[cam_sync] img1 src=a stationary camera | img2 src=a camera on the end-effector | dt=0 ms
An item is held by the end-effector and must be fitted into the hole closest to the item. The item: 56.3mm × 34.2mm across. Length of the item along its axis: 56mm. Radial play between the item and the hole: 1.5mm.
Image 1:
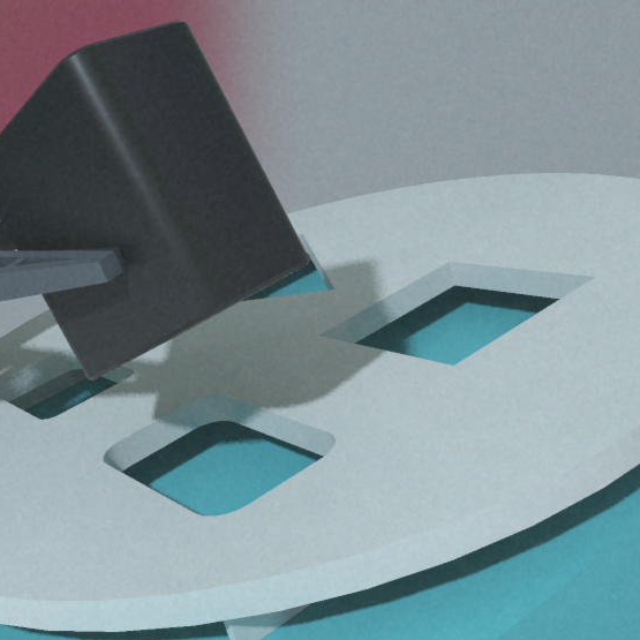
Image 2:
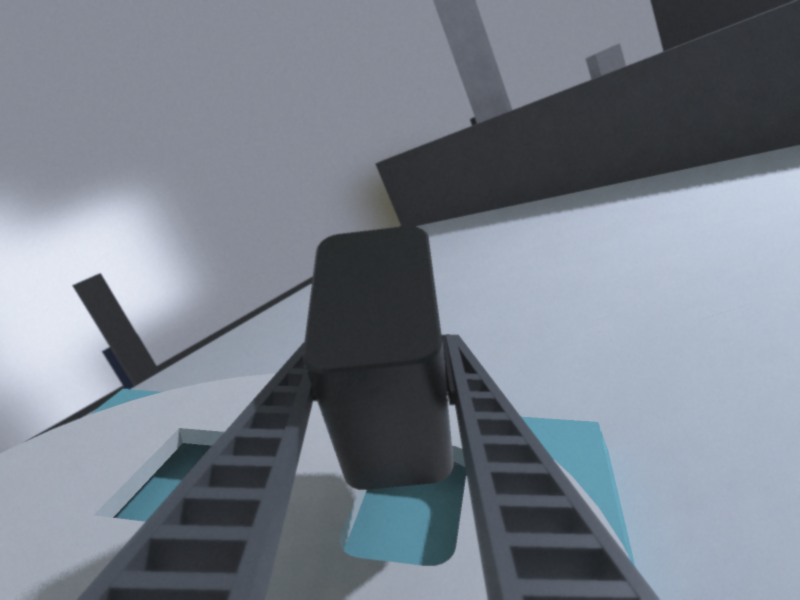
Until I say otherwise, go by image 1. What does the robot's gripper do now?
Tilt the item's back end 9° to the right and 19° nearer to the camera, pivoting on its leading end. Turn it 12° clockwise, as seen from its back end. Shift the item 5 mm to the left and 2 mm further from the camera. Then push it straight in.
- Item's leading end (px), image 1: (194, 325)
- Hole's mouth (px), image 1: (212, 448)
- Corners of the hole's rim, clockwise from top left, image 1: (92, 456), (209, 390), (350, 439), (215, 524)
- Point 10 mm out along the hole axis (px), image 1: (199, 411)
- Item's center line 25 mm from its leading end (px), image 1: (141, 224)
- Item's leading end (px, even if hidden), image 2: (396, 411)
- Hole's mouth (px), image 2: (409, 494)
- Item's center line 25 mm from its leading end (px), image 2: (386, 362)
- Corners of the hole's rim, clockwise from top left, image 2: (378, 439), (470, 446), (452, 569), (332, 554)
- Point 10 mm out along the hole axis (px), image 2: (408, 470)
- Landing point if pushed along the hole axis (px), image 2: (400, 485)
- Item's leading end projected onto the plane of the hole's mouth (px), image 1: (235, 444)
